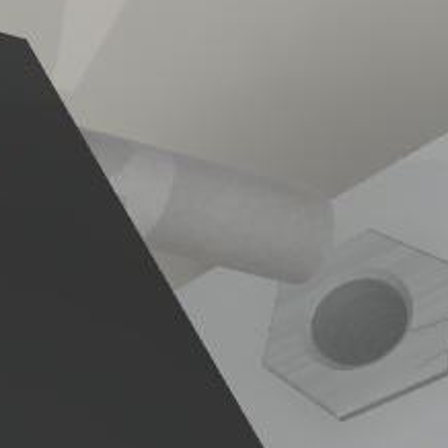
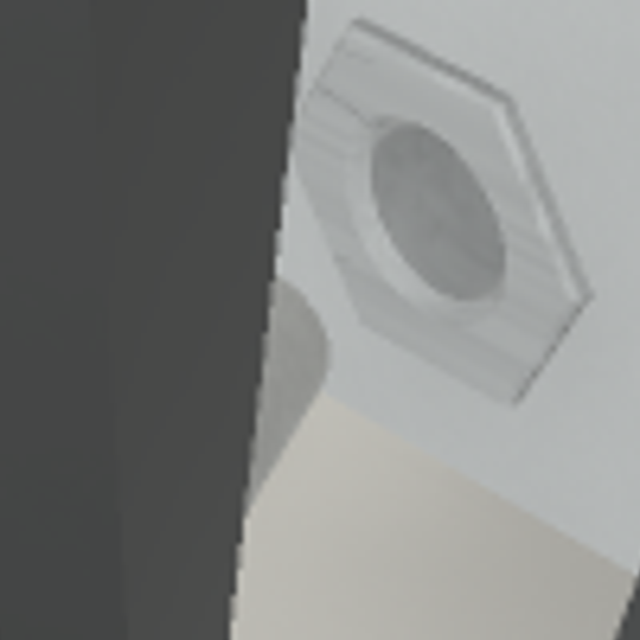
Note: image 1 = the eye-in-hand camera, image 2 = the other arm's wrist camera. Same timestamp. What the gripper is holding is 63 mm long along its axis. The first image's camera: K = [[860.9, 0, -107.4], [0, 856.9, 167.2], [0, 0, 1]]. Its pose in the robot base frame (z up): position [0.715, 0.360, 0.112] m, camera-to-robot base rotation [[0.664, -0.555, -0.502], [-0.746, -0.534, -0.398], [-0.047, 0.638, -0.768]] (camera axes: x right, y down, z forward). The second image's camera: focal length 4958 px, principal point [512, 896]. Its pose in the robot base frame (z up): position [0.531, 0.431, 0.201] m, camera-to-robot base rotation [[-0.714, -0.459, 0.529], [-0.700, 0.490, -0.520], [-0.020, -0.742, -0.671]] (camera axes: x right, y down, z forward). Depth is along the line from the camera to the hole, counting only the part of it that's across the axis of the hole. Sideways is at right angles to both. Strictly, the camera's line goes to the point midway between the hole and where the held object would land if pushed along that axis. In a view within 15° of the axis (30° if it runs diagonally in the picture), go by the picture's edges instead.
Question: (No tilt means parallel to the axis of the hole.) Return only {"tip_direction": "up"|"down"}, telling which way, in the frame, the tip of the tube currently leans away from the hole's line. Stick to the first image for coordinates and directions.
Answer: {"tip_direction": "up"}
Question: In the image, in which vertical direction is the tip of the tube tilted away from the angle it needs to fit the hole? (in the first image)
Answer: Up
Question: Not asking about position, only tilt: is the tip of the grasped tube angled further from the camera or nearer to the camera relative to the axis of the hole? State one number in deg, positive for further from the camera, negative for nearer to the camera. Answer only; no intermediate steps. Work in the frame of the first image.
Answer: -9
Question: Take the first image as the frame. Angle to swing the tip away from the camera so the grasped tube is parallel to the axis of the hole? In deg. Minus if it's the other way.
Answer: 9
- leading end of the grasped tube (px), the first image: [301, 236]
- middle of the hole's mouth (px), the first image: [352, 316]
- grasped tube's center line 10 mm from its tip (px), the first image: [212, 213]
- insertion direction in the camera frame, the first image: [0.75, 0.53, 0.40]
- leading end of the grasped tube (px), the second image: [239, 337]
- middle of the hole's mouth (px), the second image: [424, 221]
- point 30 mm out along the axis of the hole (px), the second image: [5, 469]
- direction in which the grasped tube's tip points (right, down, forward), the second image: [0.32, -0.65, 0.69]
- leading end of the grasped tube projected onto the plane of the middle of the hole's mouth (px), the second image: [399, 242]
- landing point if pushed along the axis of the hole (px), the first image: [362, 291]
